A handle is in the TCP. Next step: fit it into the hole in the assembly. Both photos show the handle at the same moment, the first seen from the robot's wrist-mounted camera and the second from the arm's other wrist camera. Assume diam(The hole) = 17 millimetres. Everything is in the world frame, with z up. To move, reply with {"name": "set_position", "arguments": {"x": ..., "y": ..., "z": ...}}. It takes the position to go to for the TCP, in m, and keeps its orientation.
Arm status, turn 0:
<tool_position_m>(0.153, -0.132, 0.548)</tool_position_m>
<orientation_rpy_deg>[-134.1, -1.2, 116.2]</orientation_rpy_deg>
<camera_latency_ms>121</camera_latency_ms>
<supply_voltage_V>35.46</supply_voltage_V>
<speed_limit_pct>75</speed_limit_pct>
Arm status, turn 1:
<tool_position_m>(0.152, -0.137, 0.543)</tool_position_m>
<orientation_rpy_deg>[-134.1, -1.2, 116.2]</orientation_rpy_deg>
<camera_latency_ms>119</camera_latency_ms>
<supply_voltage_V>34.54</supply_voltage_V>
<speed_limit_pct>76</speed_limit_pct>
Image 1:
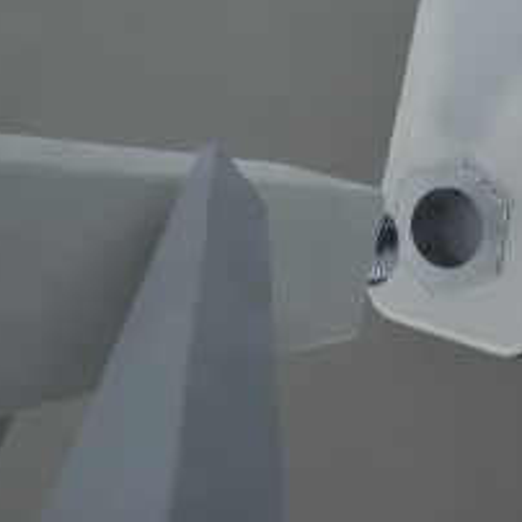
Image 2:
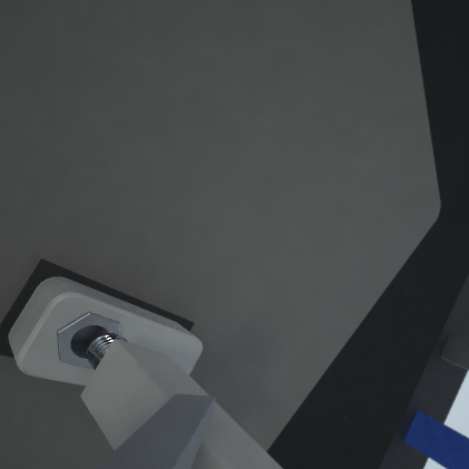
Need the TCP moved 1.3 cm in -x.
{"name": "set_position", "arguments": {"x": 0.139, "y": -0.137, "z": 0.543}}
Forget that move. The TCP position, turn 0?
(0.153, -0.132, 0.548)
